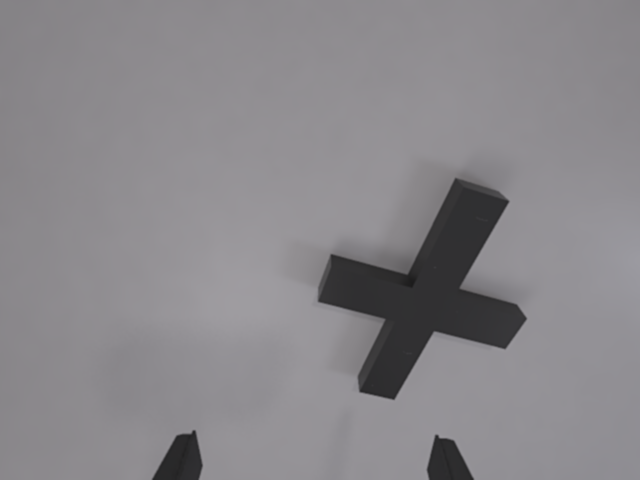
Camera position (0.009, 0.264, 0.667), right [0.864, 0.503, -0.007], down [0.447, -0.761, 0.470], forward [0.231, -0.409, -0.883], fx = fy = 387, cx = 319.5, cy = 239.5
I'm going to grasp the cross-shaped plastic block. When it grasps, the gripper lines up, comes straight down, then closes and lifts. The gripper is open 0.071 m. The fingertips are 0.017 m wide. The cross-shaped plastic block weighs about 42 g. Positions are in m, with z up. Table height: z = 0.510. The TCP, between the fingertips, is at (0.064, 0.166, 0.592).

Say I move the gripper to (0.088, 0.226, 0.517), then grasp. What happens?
It's held firmly, and lifts cleanly.

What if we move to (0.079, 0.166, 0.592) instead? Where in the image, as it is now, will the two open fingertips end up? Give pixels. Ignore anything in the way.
(243, 463) and (467, 467)
